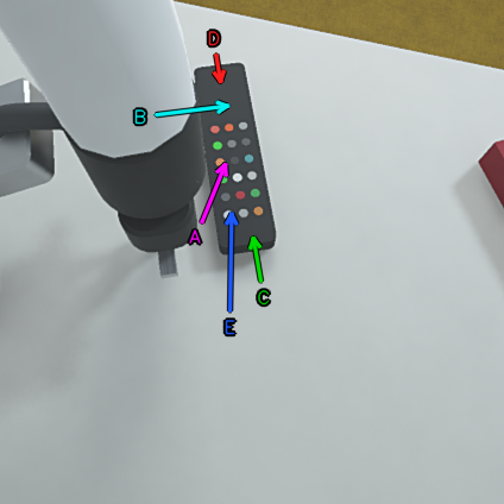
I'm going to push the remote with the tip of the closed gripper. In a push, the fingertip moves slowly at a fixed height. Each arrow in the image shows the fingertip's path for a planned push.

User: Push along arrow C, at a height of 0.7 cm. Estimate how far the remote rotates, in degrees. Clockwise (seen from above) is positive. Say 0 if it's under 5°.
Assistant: 0
